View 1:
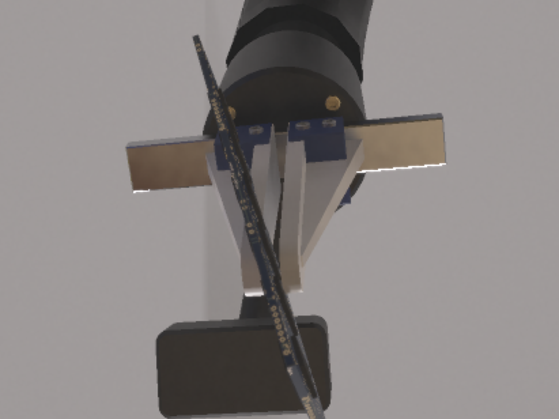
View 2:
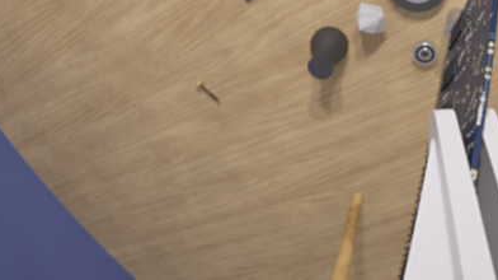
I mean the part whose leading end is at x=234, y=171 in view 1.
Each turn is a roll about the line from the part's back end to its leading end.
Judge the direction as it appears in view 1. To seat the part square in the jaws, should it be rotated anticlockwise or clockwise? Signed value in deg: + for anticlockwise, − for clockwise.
-13

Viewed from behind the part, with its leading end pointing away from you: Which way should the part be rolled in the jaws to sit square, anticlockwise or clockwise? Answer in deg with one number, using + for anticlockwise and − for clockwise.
+13

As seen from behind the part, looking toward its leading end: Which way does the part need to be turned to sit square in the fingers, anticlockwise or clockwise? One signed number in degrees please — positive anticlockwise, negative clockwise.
+13
